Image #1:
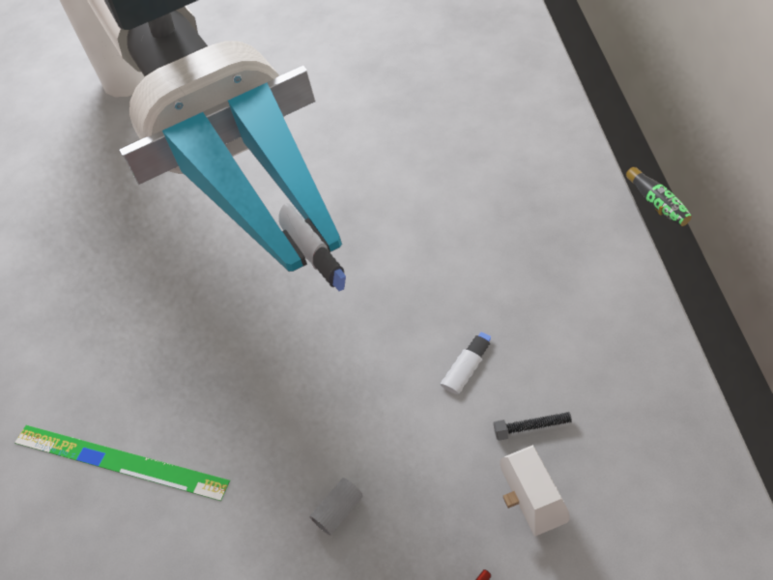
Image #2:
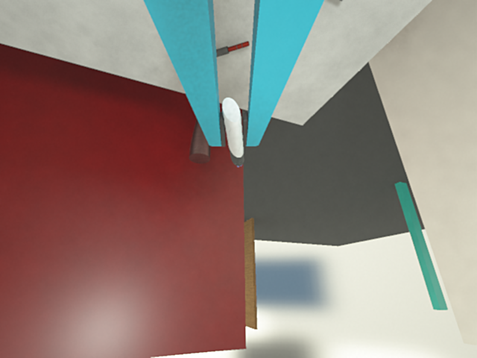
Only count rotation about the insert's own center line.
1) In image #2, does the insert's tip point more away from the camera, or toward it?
away

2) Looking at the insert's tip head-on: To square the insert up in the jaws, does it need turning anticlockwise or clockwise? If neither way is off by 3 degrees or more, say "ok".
anticlockwise

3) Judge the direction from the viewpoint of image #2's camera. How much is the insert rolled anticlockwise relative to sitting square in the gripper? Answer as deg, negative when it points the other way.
17
